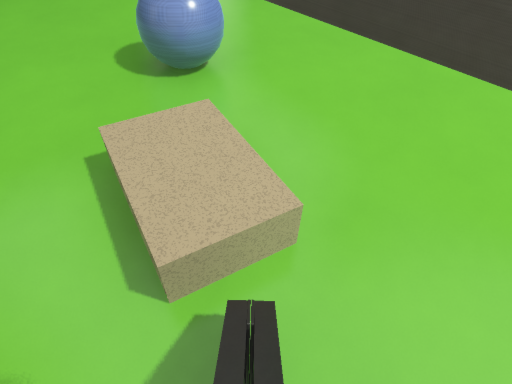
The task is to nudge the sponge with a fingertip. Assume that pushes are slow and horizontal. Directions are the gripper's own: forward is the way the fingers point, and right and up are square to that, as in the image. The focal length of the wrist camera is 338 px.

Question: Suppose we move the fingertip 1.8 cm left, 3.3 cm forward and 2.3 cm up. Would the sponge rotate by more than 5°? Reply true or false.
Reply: false

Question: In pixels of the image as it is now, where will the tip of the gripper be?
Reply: (213, 236)

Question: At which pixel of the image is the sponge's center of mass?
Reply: (192, 182)

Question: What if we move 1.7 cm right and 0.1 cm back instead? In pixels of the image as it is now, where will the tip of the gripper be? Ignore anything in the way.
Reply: (298, 331)
